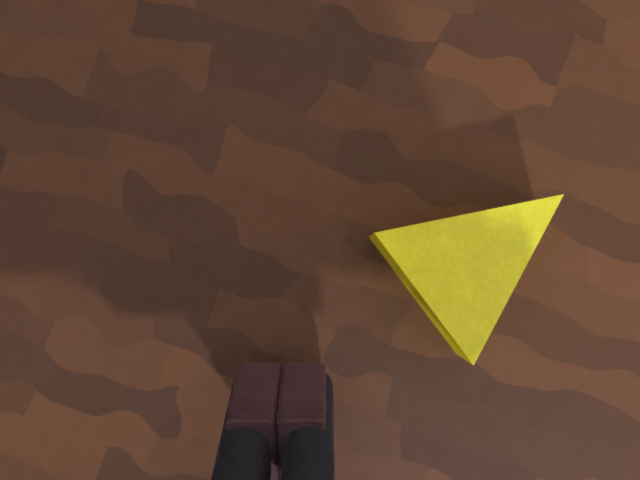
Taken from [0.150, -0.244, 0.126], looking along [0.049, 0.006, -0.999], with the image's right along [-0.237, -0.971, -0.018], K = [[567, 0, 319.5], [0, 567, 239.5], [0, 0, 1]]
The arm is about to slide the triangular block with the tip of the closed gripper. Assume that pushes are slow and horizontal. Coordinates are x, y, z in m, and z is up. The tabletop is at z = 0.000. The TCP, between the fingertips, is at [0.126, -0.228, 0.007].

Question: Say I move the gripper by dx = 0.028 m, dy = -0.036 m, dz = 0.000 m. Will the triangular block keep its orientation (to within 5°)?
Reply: No.

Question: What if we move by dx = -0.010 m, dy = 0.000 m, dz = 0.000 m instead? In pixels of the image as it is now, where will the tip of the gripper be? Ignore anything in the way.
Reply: [294, 441]
